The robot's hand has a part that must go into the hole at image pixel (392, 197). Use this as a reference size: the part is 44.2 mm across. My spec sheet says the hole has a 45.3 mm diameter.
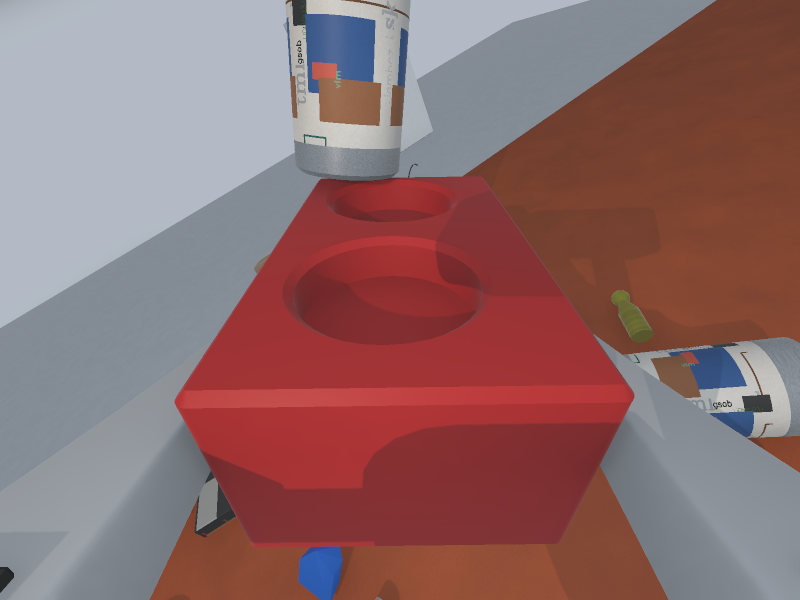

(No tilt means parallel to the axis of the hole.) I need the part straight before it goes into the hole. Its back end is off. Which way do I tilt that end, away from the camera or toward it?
Toward the camera.
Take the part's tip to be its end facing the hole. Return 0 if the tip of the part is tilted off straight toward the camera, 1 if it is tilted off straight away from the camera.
0
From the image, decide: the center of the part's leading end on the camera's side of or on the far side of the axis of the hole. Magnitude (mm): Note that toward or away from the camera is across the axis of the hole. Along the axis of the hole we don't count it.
29 mm to the far side
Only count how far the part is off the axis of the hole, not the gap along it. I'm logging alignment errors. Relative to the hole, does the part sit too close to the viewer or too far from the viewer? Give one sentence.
It sits too far from the viewer.
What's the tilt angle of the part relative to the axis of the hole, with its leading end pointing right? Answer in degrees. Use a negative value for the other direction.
-5.6
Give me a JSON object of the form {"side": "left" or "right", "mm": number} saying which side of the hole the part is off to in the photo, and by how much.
{"side": "left", "mm": 17}
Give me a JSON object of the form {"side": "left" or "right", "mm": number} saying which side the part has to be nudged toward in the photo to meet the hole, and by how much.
{"side": "right", "mm": 17}
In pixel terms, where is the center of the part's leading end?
(348, 171)
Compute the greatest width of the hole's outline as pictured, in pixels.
120
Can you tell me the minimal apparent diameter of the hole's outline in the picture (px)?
38
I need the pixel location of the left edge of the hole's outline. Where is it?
(332, 200)
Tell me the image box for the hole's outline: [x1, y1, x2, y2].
[331, 181, 452, 219]
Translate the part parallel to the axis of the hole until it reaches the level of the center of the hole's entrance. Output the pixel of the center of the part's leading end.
(348, 178)
